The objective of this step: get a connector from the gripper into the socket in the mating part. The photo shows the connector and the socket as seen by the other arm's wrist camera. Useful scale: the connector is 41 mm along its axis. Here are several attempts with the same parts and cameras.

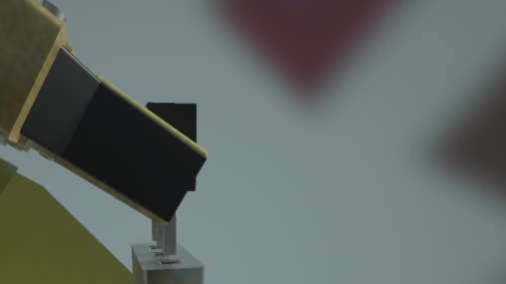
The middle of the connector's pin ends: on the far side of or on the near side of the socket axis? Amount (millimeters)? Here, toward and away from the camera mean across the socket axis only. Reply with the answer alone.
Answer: 0.0 mm

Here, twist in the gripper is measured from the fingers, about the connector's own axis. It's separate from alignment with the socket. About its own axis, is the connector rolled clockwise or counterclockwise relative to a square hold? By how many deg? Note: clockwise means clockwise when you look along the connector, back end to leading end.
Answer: 0°

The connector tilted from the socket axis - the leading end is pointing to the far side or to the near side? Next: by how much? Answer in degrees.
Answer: 0°

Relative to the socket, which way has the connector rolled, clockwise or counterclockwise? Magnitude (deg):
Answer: 0°

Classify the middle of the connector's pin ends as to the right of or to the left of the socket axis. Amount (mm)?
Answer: 0.0 mm

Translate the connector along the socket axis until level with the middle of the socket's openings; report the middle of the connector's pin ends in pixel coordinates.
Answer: (162, 253)

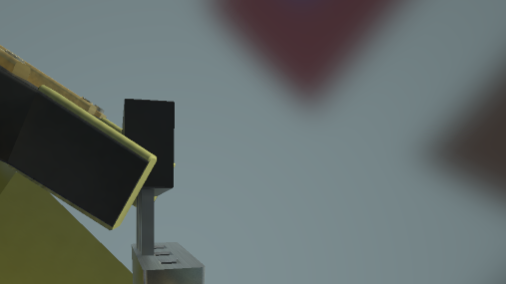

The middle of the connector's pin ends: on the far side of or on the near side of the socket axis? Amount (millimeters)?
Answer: near side, 3.3 mm

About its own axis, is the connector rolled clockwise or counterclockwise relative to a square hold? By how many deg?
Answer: counterclockwise, 15°

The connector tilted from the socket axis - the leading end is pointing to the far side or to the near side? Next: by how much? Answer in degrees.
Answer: near side, 6°

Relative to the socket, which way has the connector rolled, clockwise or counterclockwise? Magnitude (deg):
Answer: clockwise, 2°

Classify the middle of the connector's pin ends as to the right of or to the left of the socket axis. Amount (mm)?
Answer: left, 6.2 mm

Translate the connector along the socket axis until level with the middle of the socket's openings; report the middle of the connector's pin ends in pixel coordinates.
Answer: (144, 256)

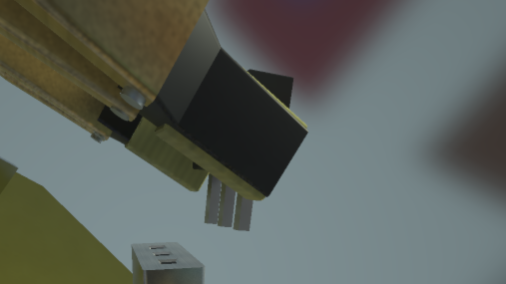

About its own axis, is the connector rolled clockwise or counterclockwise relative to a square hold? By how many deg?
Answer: 0°

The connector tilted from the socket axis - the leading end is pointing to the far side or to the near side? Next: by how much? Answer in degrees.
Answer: near side, 4°

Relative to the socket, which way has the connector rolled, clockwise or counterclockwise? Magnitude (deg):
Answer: counterclockwise, 5°

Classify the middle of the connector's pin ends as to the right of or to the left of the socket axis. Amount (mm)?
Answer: right, 20.6 mm

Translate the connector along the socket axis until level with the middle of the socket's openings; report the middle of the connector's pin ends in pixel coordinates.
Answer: (223, 253)

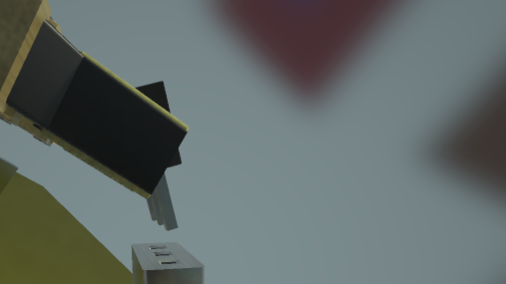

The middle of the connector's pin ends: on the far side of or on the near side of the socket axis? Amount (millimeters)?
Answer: far side, 8.4 mm

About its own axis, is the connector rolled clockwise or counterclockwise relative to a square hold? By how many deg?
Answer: counterclockwise, 3°

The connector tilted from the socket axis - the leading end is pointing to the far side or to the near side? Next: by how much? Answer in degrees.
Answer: far side, 4°

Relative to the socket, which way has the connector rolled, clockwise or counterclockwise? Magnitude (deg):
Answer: counterclockwise, 3°

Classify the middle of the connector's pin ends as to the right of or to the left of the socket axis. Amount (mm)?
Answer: right, 0.4 mm

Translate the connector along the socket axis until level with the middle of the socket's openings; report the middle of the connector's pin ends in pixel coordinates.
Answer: (164, 248)

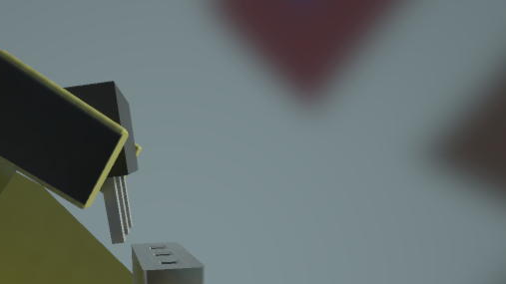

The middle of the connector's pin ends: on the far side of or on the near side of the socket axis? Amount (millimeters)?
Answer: near side, 0.9 mm

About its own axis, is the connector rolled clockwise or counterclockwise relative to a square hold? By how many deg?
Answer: 0°

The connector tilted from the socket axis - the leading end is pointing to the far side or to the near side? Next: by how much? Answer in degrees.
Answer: far side, 2°

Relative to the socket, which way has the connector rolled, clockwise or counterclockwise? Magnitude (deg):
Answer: clockwise, 10°

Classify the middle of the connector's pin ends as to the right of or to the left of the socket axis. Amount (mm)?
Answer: left, 13.0 mm

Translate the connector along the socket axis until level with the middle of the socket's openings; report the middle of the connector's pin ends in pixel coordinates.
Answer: (124, 255)

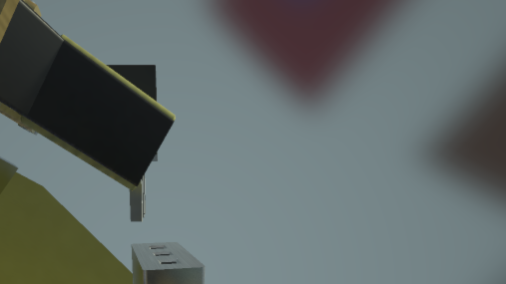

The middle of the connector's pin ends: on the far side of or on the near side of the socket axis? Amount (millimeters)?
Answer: far side, 4.1 mm

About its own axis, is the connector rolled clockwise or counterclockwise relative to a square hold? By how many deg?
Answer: clockwise, 9°

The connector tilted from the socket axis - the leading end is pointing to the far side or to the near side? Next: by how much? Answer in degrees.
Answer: 0°

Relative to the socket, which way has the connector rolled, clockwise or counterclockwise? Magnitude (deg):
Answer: clockwise, 9°

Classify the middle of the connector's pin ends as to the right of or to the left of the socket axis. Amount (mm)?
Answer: left, 7.8 mm

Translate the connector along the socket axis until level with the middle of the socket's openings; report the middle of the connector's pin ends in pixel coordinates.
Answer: (140, 251)

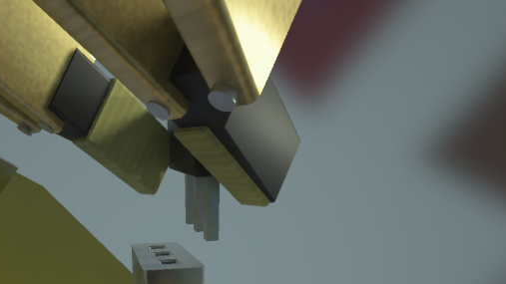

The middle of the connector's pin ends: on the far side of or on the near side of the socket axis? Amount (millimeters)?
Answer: near side, 0.4 mm

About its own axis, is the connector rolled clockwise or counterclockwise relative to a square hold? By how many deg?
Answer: clockwise, 32°

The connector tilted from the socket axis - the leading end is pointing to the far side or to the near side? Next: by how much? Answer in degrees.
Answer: far side, 5°

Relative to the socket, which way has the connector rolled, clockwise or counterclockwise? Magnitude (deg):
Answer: 0°

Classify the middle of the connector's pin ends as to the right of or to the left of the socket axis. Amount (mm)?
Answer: right, 12.6 mm

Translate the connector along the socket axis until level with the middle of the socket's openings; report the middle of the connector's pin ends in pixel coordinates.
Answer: (200, 253)

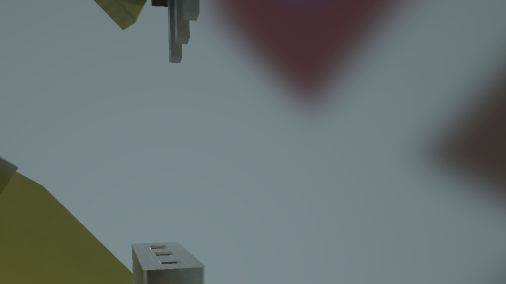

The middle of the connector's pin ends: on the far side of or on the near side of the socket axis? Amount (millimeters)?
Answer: far side, 0.7 mm

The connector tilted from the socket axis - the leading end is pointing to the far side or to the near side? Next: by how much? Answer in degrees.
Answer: near side, 8°

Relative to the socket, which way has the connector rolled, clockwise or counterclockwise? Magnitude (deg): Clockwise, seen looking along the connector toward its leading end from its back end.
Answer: clockwise, 2°

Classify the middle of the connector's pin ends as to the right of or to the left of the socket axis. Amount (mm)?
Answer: right, 6.5 mm

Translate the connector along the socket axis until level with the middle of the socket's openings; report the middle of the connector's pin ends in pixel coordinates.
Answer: (181, 253)
